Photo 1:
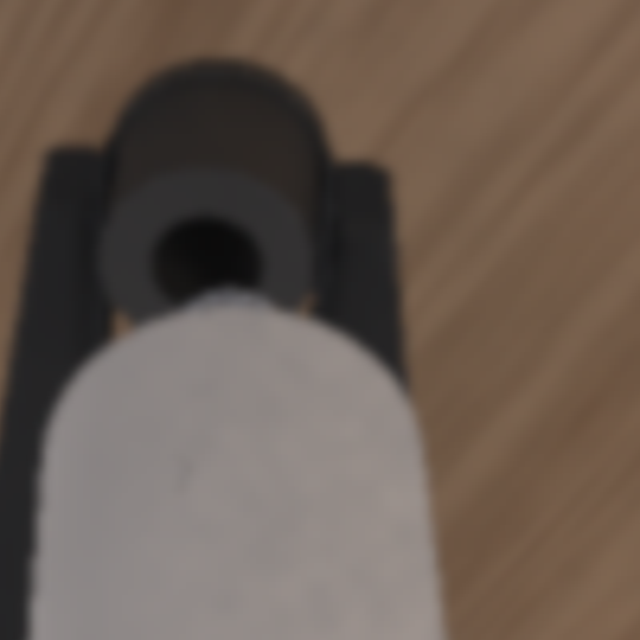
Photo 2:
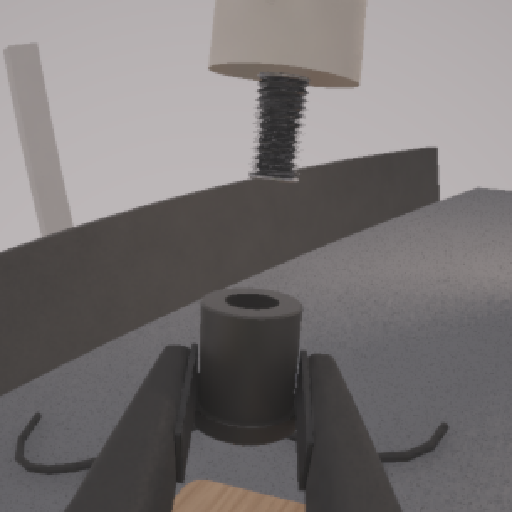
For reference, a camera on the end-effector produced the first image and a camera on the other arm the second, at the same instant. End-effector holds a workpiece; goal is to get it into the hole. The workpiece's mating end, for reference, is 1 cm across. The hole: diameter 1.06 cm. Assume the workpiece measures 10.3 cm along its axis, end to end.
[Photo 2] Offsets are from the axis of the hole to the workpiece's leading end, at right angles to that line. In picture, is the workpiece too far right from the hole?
Yes
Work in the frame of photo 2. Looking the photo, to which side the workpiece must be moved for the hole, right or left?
Left
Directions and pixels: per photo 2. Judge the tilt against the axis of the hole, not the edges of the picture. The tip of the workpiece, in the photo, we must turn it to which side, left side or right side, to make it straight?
right
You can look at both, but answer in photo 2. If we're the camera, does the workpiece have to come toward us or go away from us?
toward us
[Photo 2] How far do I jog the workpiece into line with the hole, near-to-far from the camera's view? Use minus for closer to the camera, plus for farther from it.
-5 mm
